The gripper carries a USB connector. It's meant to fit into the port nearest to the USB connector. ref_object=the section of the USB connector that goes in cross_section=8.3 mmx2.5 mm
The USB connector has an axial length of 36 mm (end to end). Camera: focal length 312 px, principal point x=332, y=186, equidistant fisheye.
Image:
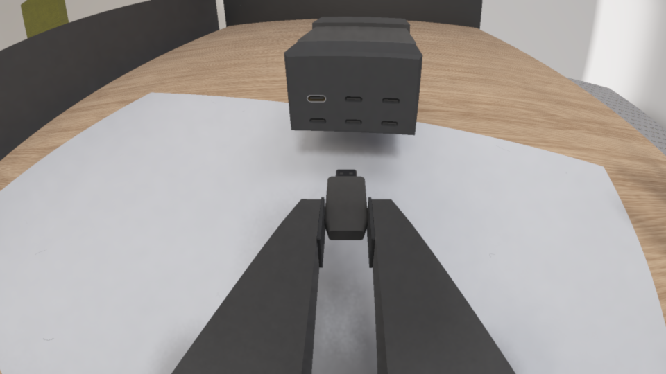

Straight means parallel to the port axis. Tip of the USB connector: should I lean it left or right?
Right.
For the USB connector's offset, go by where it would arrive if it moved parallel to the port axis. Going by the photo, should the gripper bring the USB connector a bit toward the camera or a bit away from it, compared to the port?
A bit toward the camera, 2 mm.
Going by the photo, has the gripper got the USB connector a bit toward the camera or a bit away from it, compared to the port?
A bit away from the camera, 2 mm.
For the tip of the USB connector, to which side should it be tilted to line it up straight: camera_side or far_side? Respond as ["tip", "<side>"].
["tip", "camera_side"]
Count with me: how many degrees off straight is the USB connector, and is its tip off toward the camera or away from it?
2 degrees, away from the camera.
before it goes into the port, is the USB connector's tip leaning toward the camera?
no
